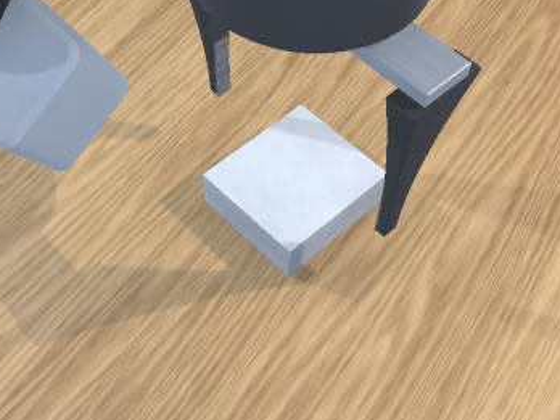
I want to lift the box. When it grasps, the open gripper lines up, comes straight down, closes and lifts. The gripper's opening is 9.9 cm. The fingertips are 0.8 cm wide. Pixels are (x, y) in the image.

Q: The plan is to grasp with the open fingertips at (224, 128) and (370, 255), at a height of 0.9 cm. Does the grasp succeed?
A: Yes.
